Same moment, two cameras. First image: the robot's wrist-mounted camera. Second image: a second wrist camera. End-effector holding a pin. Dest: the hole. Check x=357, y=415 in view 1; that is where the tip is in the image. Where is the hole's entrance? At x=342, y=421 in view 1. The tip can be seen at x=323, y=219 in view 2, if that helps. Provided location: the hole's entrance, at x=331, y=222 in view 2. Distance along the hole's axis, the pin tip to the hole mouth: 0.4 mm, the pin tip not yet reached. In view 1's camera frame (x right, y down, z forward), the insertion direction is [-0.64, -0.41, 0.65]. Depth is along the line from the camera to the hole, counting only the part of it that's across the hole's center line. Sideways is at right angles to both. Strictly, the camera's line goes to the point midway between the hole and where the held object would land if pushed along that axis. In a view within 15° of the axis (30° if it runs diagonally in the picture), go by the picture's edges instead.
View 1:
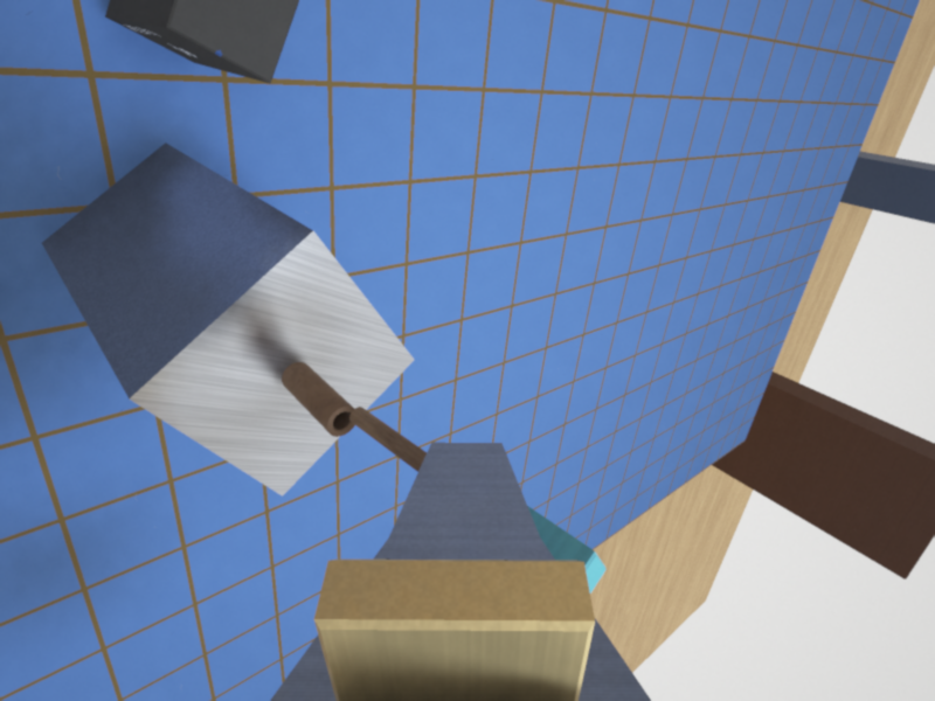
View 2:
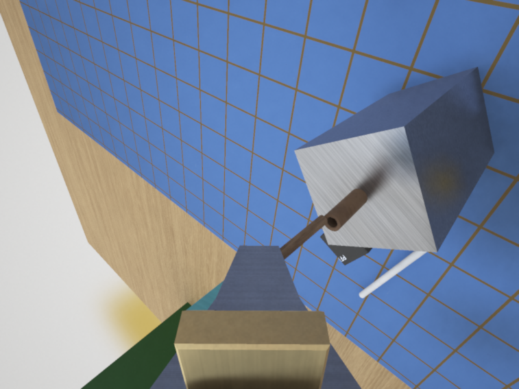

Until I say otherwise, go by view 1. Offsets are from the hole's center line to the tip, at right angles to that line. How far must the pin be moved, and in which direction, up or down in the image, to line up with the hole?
3.7 mm down
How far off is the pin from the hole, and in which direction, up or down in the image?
3.7 mm up
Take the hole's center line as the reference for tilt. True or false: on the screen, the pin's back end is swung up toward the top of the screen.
True
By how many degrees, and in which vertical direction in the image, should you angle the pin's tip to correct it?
5° up
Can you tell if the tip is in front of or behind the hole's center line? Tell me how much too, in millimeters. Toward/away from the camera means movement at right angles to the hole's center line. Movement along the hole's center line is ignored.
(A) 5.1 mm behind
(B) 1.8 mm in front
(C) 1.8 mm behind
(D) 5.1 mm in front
C
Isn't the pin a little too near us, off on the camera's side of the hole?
No
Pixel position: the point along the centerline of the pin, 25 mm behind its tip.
x=419, y=460
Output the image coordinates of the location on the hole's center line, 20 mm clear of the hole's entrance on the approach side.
x=386, y=464
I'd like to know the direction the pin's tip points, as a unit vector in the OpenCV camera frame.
[-0.69, -0.34, 0.64]
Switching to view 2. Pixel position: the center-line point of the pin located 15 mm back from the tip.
x=302, y=237
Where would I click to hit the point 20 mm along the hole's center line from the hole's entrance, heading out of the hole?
x=305, y=247
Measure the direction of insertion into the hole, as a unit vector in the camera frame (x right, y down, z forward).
[0.66, -0.44, 0.61]
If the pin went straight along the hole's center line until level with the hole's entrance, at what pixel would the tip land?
x=323, y=219
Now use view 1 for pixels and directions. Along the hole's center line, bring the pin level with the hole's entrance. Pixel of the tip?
x=356, y=414
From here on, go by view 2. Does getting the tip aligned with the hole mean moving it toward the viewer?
yes
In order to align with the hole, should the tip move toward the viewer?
yes
